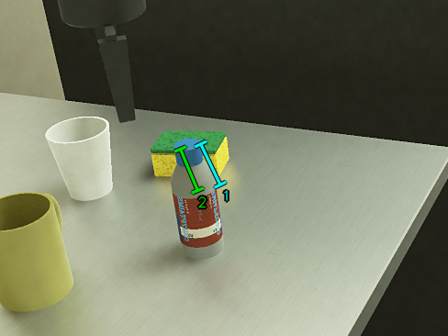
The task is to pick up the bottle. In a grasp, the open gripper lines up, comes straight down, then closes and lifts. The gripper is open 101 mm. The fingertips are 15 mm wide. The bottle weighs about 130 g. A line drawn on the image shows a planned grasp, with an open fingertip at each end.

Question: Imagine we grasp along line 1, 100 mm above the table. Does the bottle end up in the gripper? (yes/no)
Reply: no
